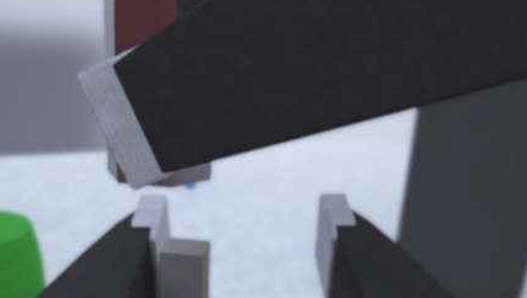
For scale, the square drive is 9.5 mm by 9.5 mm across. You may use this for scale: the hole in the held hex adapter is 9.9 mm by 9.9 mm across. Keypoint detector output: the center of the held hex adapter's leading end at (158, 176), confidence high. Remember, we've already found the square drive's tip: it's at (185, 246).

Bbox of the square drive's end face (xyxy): [157, 237, 211, 256]
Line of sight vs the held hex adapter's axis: 78 degrees
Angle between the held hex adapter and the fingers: 64 degrees
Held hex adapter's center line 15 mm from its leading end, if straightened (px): (158, 94)
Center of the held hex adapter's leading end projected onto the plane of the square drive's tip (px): (159, 256)
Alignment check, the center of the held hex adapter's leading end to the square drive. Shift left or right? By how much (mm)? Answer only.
Right, 5 mm
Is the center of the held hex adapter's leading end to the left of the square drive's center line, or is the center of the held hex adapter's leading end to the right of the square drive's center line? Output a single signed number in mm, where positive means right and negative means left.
-5
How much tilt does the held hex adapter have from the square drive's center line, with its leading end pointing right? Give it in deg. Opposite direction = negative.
-1
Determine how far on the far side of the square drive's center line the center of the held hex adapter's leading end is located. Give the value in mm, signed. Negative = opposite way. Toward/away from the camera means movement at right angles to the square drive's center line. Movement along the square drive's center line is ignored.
-6
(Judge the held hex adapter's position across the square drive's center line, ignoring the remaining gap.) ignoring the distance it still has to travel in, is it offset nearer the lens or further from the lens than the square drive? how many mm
nearer the lens, 6 mm
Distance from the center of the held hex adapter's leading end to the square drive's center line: 8 mm
